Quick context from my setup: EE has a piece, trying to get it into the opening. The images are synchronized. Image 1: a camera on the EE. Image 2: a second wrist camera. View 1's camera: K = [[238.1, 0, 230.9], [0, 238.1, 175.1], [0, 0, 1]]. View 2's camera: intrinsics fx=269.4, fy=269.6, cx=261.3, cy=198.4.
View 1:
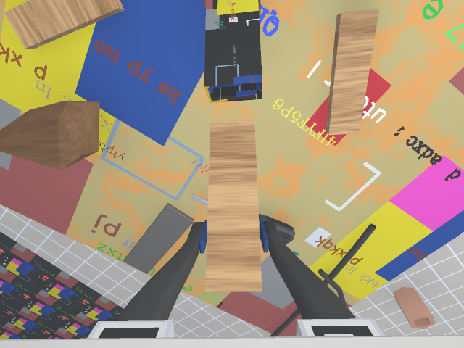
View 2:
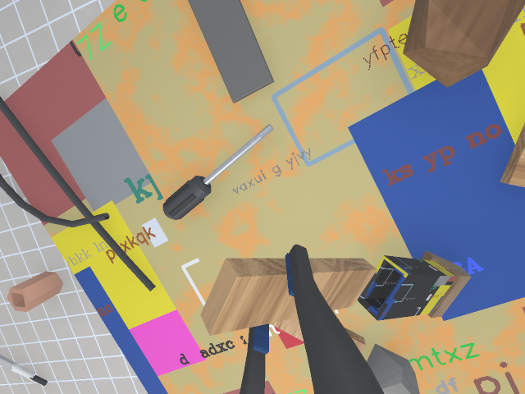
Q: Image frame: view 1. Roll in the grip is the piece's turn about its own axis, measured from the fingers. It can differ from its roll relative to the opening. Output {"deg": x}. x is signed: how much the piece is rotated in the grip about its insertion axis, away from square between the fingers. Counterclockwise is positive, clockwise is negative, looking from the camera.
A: {"deg": 5}
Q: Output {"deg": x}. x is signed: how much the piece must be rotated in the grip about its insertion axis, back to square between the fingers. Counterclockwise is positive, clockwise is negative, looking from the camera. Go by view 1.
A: {"deg": -5}
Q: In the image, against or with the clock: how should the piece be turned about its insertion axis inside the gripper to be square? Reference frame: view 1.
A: with the clock
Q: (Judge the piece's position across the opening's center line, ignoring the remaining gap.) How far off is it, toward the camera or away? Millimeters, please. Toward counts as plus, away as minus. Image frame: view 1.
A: -2.4 mm
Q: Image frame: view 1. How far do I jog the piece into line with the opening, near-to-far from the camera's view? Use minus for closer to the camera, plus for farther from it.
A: -2.4 mm
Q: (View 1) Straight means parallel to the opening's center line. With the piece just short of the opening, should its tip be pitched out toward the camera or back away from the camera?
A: Out toward the camera
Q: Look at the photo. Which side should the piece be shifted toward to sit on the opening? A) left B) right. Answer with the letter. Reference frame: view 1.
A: B
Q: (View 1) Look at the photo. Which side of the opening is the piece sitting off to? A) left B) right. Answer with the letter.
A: A
